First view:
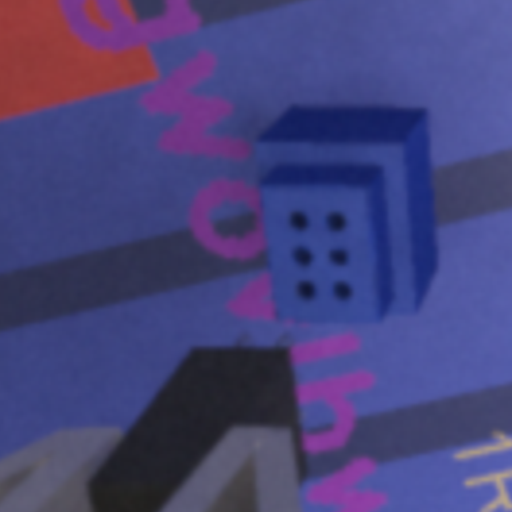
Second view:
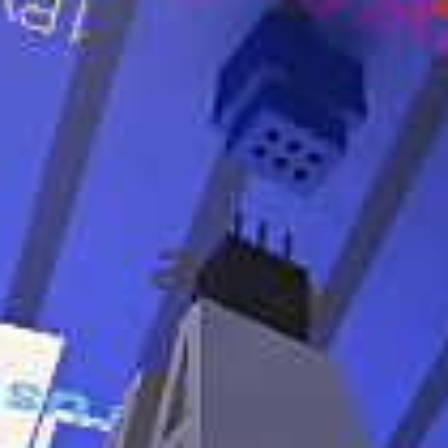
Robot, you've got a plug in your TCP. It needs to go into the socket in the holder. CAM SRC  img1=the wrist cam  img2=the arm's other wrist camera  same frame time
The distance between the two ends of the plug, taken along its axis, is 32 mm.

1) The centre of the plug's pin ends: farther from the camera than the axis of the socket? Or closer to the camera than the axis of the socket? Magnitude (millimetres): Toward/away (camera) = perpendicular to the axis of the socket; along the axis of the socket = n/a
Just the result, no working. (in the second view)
2.2 mm closer
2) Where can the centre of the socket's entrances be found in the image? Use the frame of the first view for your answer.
(320, 256)
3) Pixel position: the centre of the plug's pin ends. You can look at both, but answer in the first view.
(272, 377)
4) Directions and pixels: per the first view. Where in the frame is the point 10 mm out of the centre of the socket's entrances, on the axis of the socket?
(295, 293)
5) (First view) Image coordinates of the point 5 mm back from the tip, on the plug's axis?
(257, 401)
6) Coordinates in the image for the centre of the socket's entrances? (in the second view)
(286, 155)
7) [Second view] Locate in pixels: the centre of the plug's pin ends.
(255, 234)
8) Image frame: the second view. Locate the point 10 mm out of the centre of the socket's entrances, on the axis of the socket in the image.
(284, 200)
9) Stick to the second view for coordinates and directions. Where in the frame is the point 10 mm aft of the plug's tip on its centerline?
(251, 289)
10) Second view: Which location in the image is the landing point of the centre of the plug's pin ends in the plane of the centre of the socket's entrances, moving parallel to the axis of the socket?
(262, 142)
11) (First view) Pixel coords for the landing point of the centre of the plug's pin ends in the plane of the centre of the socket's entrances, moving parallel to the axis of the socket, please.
(323, 297)
